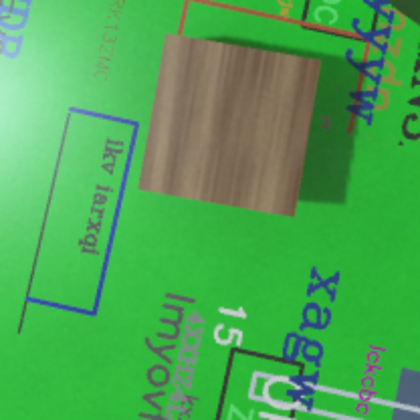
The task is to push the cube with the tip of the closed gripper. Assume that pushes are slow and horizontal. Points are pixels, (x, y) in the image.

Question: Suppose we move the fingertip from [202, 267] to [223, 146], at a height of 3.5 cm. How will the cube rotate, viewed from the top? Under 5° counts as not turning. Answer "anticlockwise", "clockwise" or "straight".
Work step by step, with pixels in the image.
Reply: In the image, it goes mostly up.
The center of mass is at [229, 122].
The push's line passes through the center of mass.
Pushing up, through the center of mass, slides it with almost no turn.
Answer: straight
